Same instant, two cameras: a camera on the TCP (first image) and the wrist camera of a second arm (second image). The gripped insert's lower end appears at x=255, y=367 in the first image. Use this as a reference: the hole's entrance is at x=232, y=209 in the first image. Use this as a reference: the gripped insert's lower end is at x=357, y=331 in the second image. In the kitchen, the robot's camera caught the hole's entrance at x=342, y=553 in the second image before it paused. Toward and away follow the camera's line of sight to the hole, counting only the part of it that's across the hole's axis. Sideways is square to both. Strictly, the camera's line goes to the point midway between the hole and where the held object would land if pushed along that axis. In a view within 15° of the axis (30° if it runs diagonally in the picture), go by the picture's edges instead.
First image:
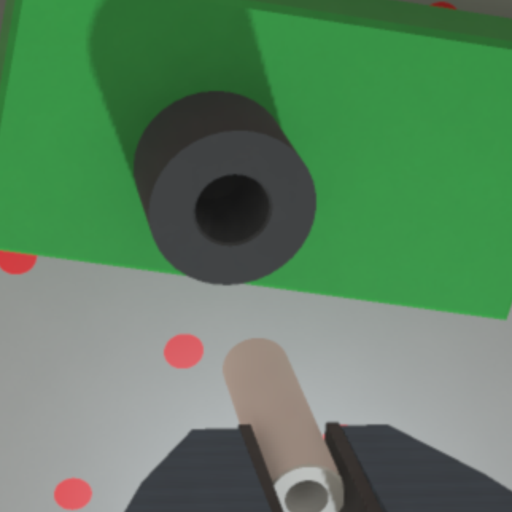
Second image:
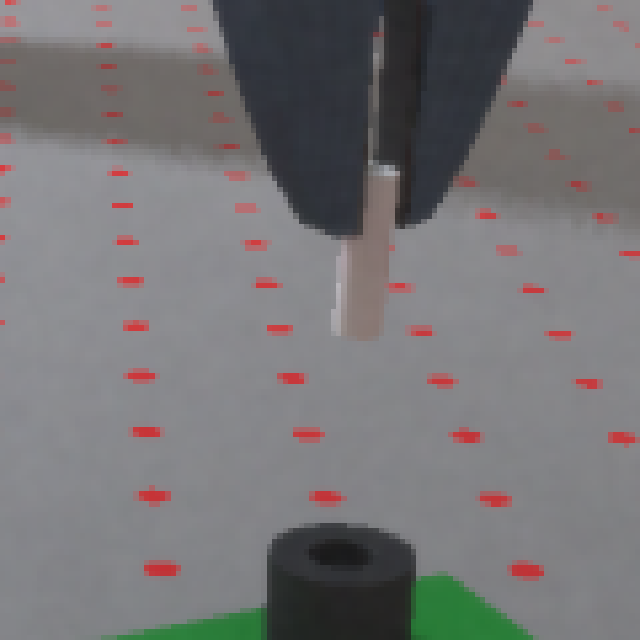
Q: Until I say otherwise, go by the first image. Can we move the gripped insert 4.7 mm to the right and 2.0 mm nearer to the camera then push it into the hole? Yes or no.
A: Yes. It's already straight, so go ahead.
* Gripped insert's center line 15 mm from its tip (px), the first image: x=288, y=451
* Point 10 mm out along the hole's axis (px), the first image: x=250, y=245
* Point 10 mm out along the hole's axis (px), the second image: x=346, y=485
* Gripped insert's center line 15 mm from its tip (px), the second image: x=368, y=223
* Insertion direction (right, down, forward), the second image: [-0.06, 0.92, 0.38]
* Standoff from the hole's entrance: 30.0 mm
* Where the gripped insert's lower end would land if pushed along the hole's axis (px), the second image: x=344, y=538
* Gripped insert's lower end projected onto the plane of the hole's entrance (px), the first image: x=202, y=239
